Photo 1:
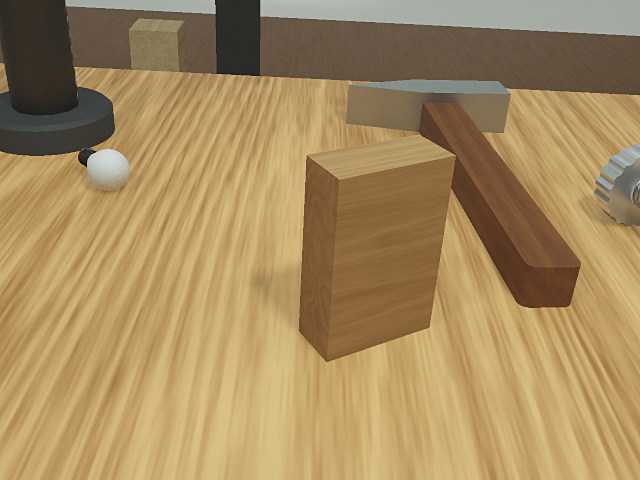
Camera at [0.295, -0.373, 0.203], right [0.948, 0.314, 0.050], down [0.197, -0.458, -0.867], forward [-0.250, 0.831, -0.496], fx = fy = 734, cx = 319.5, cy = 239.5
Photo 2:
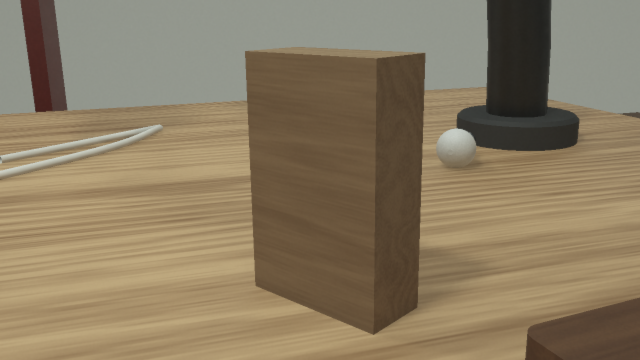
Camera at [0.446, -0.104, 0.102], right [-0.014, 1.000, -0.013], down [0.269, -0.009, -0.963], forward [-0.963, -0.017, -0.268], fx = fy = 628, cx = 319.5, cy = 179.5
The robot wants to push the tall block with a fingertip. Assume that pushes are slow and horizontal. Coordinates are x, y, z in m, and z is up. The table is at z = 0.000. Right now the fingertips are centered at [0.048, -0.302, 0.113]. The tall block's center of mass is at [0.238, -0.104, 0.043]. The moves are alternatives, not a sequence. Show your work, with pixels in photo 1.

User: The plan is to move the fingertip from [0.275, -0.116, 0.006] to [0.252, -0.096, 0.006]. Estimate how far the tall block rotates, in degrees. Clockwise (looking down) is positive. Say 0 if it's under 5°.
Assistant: Center of mass: [372, 248]
Path: [440, 354] to [398, 316]
Looking along the push, its line passes 0.015 m right of the center of mass.
Pushing on the right turns it counterclockwise.
Answer: -25

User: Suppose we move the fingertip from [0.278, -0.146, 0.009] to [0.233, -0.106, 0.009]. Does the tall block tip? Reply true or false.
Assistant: Center of mass: [372, 248]
Path: [436, 395] to [354, 314]
The push is 0.009 m up, and the edge of the base is 0.013 m past the center of mass.
Tipping takes table friction over about 1.4, and most tables have less.
Answer: false
